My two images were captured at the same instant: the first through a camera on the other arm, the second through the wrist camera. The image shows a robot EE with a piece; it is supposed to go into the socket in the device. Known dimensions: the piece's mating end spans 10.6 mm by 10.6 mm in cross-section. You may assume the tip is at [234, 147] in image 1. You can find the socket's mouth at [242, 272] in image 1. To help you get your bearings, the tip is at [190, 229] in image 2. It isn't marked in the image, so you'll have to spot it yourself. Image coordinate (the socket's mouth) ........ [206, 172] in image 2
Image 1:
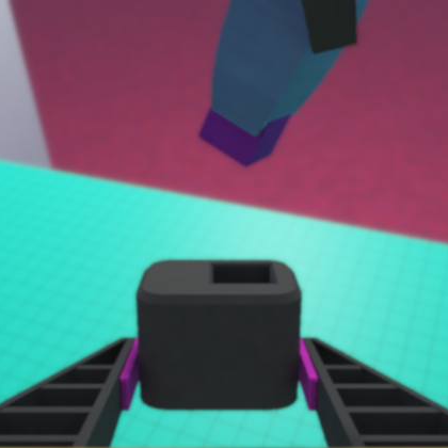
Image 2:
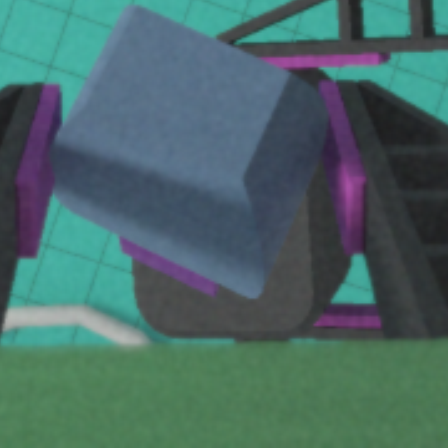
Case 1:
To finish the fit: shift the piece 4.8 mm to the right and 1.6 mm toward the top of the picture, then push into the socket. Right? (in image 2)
Not yet. That move goes the wrong way. Swing the piece's tail end 14° to the left and 24° toward the bottom of the picture, pivoting on its tip. Twist it 26° anticlockwise, as seen from its tail end. Shift the piece 4.8 mm to the left and 1.6 mm toward the top of the picture. Then guide it straight in.
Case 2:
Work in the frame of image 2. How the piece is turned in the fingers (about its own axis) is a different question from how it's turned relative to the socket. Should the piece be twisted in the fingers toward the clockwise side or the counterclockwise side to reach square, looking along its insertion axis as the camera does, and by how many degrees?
the counterclockwise side, 26 degrees
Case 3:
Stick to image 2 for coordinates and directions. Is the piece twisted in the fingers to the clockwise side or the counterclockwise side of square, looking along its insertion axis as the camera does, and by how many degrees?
the clockwise side, 26 degrees
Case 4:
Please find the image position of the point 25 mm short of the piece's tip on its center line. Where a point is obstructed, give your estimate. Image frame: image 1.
[297, 13]
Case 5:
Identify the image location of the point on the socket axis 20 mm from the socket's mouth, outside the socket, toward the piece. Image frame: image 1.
[243, 173]
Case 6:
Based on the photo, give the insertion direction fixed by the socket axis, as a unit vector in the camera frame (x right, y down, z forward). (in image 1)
[0.00, 0.96, 0.29]
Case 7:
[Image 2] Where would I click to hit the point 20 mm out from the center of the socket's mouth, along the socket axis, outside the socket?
[161, 202]
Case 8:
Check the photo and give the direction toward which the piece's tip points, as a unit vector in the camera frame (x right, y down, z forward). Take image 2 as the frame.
[-0.01, 0.46, 0.89]
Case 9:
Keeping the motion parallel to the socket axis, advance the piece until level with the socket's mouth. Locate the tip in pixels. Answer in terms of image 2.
[244, 187]
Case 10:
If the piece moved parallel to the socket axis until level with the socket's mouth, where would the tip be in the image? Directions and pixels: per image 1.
[233, 280]
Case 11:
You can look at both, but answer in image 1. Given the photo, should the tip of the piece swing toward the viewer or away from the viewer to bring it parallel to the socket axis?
Toward
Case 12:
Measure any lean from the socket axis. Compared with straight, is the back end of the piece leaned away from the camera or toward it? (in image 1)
Toward the camera
